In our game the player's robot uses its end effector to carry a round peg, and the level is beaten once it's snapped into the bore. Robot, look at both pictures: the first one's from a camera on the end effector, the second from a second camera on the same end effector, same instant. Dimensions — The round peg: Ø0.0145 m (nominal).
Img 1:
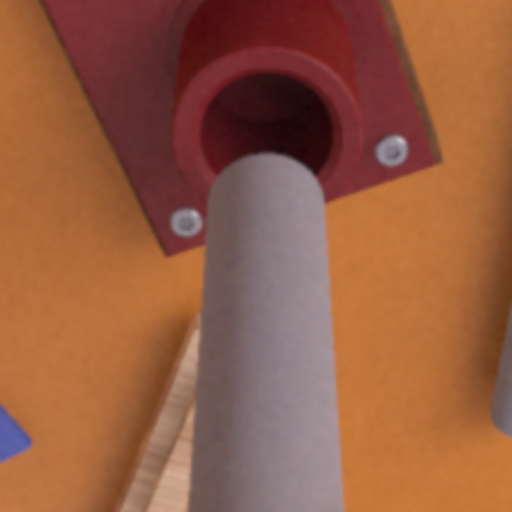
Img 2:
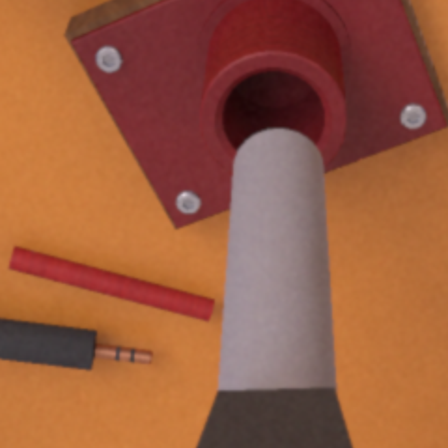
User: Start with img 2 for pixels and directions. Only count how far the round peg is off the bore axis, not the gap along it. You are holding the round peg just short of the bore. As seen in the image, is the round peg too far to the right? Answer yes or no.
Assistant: Yes
